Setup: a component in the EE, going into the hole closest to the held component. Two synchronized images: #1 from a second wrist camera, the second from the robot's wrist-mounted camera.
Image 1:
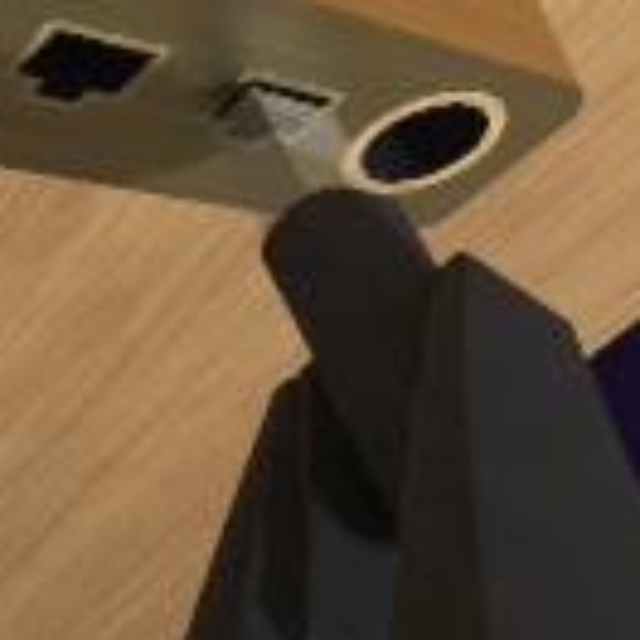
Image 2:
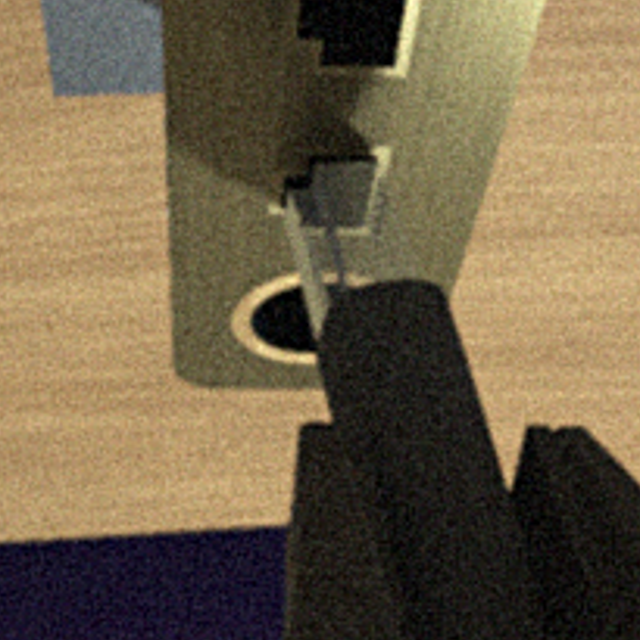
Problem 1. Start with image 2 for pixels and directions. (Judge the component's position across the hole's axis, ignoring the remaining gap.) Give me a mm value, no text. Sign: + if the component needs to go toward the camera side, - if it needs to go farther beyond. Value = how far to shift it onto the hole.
-1.0
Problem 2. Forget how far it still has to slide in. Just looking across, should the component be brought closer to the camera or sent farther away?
farther away
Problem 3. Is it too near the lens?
Yes
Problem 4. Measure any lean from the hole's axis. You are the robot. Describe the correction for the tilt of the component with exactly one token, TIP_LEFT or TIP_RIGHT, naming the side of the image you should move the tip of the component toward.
TIP_RIGHT
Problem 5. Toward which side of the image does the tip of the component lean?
Left
